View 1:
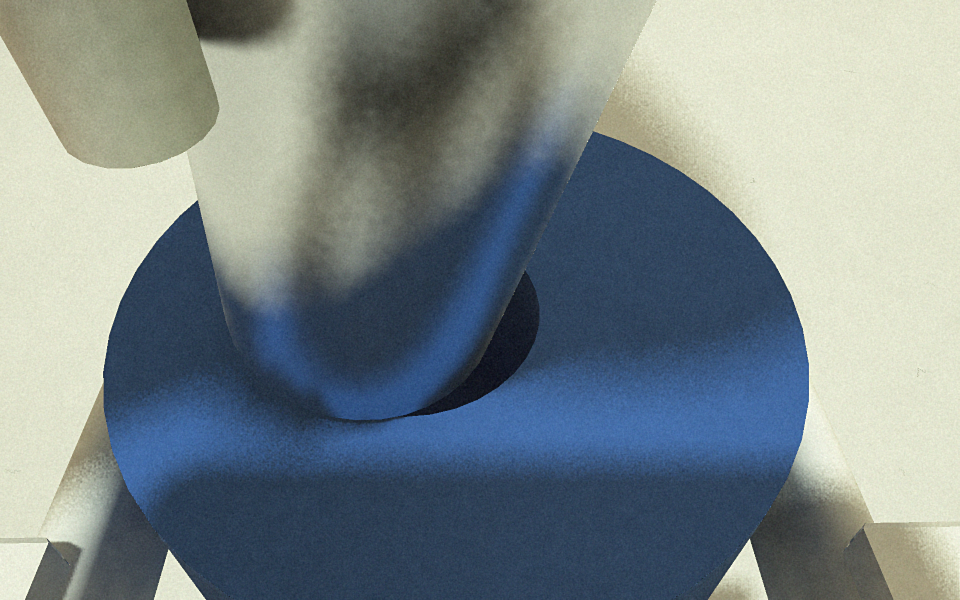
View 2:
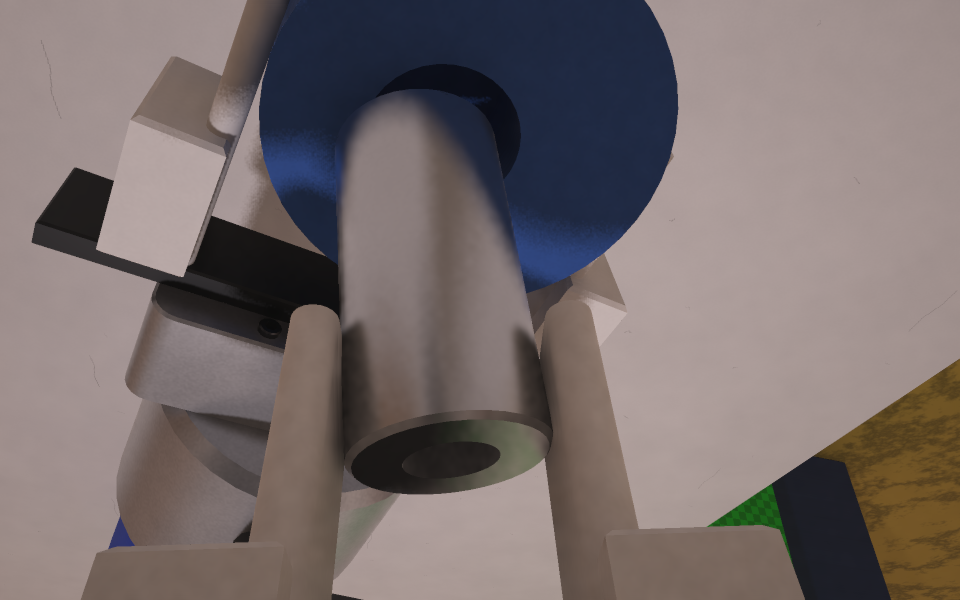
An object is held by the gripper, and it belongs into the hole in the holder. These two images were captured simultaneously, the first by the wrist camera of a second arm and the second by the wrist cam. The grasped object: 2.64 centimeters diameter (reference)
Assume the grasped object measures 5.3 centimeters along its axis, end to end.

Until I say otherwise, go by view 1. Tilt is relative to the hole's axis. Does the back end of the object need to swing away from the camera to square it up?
Yes

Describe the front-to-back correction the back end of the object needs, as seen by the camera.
Leaning away from the camera

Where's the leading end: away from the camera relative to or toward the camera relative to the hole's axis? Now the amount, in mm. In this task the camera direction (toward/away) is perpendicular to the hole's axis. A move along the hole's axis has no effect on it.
toward, 1.2 mm

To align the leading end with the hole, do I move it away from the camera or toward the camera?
away

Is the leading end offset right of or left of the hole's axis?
left

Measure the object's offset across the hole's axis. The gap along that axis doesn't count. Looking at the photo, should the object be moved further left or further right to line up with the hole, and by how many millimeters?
Further right, 4.4 mm

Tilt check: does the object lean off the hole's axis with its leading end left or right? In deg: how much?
left, 8°

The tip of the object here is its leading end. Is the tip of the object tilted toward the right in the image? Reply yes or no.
no
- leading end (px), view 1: (365, 291)
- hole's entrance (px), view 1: (411, 307)
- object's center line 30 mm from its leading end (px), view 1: (394, 55)
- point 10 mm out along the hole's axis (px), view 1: (405, 237)
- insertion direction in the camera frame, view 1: [-0.01, 0.67, 0.74]
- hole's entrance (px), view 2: (442, 140)
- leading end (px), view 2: (416, 152)
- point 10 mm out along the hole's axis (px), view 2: (445, 170)
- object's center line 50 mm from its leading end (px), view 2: (448, 435)
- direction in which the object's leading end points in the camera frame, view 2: [-0.13, -0.83, 0.54]
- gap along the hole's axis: 4.4 mm
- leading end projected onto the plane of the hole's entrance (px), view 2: (415, 139)
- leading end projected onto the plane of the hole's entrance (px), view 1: (369, 321)

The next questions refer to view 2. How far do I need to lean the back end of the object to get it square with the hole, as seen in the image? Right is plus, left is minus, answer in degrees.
-3°

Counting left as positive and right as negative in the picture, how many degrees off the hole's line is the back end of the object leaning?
-3°

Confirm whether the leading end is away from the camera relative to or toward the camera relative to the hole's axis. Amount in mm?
toward, 0.5 mm

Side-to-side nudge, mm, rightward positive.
4.5 mm
